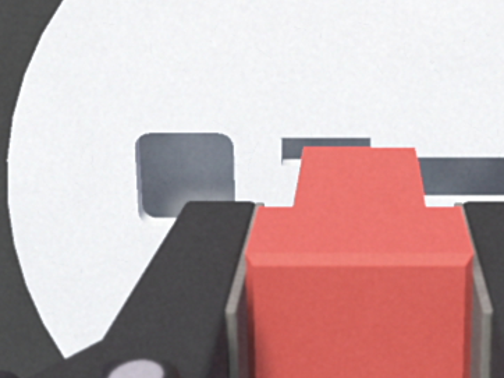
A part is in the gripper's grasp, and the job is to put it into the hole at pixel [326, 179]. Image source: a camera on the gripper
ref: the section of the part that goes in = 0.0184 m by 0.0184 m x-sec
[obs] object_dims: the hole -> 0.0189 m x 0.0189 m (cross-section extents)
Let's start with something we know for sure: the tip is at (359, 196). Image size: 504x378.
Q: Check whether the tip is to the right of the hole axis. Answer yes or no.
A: Yes
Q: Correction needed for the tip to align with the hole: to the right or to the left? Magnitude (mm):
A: Left, 6.4 mm
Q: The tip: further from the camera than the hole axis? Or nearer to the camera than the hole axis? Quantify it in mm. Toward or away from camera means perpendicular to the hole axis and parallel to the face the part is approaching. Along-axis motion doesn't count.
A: Nearer, 12.1 mm
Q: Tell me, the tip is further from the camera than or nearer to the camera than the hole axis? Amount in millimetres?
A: Nearer, 12.1 mm
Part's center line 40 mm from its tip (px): (359, 339)
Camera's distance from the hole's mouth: 17.8 cm
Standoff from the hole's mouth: 34.4 mm
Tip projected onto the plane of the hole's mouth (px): (359, 126)
